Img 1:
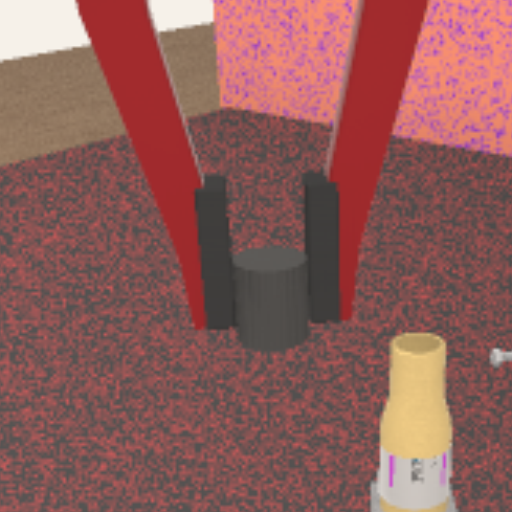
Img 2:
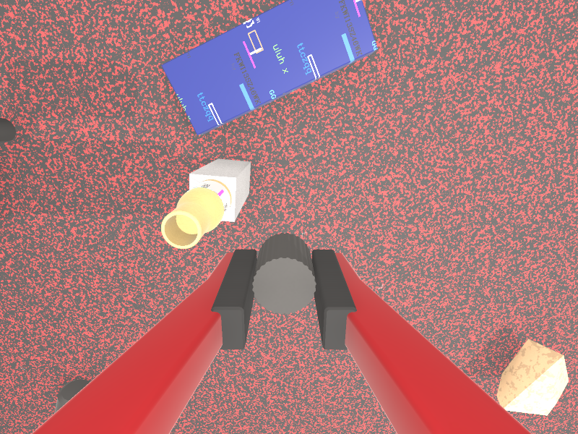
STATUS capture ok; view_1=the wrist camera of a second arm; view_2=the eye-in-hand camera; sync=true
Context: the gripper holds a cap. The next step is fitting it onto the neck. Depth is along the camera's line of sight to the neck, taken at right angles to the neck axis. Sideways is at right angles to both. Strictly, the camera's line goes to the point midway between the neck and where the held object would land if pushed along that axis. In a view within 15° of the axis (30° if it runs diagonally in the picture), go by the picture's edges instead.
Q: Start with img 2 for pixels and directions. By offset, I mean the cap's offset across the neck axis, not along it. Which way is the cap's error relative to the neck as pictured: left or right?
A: Right
